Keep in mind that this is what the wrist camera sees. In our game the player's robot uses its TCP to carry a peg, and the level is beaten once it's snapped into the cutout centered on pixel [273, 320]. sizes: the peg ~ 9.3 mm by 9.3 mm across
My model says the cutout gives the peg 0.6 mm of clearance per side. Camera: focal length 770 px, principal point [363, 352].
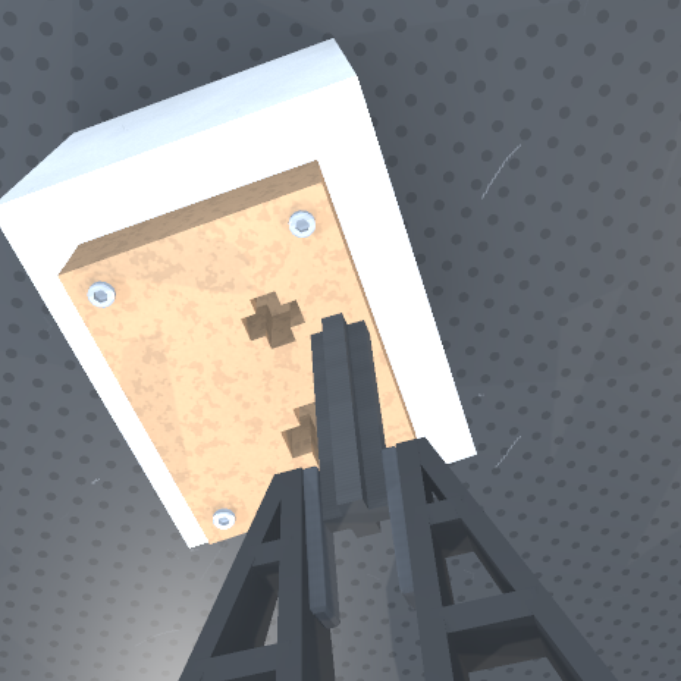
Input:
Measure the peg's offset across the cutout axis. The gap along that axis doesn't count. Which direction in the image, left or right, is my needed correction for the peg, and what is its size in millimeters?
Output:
Left, 11.4 mm

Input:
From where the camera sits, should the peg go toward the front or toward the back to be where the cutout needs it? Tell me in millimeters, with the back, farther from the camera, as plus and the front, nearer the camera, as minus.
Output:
+2.4 mm

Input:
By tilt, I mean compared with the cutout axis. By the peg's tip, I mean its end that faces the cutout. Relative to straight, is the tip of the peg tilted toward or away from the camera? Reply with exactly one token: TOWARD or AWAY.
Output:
TOWARD

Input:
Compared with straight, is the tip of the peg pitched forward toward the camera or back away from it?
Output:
The tip is pitched forward toward the camera.

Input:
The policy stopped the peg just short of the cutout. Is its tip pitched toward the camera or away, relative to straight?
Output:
Its tip is pitched toward the camera.
